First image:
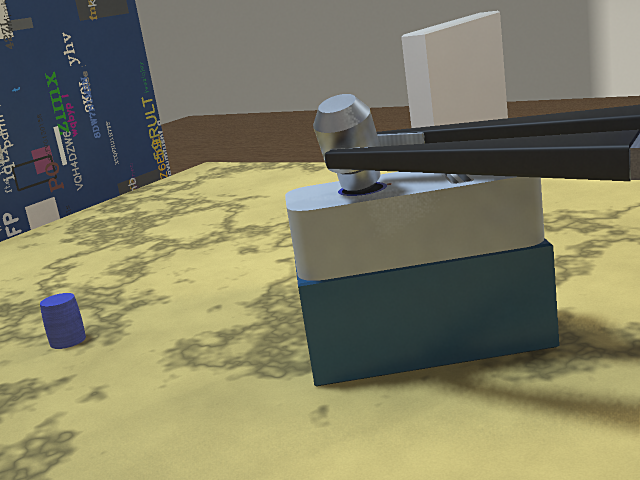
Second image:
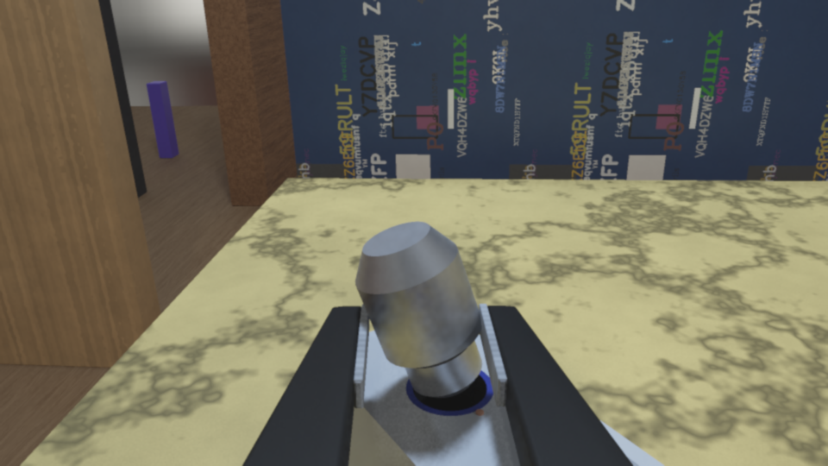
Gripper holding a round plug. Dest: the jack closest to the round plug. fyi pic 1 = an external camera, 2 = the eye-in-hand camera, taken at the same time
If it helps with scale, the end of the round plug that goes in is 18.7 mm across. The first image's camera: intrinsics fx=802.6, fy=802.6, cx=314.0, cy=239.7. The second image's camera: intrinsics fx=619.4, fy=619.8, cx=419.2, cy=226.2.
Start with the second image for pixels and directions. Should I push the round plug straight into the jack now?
Not yet. Swing the round plug's tail end 17.5° right, pivoting on its tip. Then guide it straight in.
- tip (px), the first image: (361, 184)
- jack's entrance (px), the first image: (362, 188)
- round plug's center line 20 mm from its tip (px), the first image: (350, 146)
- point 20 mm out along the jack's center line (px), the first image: (356, 145)
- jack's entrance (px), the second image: (449, 387)
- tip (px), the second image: (450, 380)
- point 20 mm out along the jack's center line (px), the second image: (449, 318)
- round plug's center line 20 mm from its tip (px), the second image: (425, 314)
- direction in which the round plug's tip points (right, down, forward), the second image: [0.32, 0.88, 0.35]
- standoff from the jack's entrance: 2.1 mm
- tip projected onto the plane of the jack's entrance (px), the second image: (450, 387)
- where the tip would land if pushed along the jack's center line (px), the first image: (362, 188)
